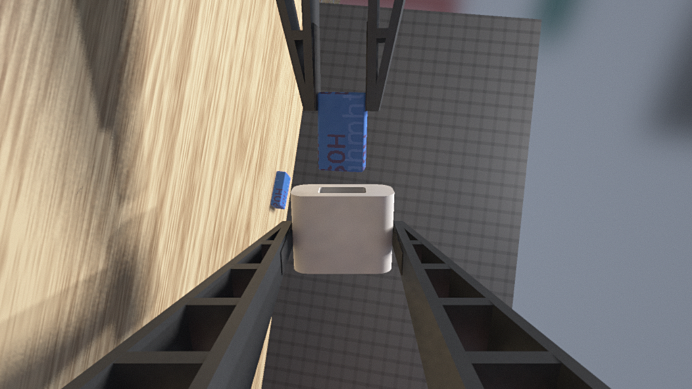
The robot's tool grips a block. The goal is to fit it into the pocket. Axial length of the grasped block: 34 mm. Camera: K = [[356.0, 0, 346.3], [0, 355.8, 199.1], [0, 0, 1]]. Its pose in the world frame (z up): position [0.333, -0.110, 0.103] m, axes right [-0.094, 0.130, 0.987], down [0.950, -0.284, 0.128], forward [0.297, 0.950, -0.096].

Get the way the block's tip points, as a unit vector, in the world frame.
[1.00, 0.00, 0.08]
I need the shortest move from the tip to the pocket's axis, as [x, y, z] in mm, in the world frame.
[0.0, 0.0, 0.1]
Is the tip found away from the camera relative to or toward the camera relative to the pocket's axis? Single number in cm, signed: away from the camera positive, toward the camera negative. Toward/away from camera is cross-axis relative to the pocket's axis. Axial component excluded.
0.00
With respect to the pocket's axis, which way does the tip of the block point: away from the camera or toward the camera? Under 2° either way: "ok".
ok
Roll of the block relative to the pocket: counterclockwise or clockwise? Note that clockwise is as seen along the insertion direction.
Clockwise
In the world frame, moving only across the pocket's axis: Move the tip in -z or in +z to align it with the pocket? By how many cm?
+z, 0.01 cm
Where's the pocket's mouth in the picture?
[342, 190]
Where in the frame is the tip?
[342, 169]
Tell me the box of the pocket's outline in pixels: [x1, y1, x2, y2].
[317, 186, 366, 193]
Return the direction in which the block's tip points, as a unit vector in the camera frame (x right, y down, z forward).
[-0.02, 0.96, 0.29]
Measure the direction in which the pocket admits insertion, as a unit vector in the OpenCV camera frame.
[0.00, 0.96, 0.29]
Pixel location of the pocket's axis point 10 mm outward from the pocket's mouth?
[342, 168]
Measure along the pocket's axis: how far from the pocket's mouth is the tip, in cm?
0.97 cm
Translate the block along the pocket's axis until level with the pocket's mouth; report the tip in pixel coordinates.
[342, 189]
